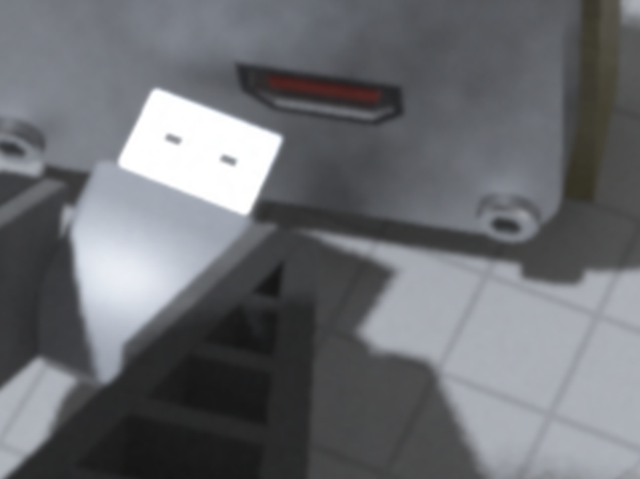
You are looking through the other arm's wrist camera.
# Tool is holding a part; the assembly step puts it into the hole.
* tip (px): (222, 120)
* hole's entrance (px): (321, 96)
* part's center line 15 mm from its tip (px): (160, 252)
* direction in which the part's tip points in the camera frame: [0.39, -0.89, 0.24]
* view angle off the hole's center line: 56°
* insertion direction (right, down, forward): [0.21, -0.83, 0.51]
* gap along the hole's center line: 0.33 cm
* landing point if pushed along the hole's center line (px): (231, 94)

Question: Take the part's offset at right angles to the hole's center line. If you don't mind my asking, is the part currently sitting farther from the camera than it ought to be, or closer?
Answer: farther

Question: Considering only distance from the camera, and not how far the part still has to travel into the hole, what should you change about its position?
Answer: Move it closer to the camera

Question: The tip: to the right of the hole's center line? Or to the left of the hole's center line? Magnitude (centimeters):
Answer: 0.87 cm left

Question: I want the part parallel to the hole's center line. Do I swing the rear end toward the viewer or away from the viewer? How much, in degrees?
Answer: 17° toward

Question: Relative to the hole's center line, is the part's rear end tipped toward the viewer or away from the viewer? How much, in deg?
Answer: 17° away
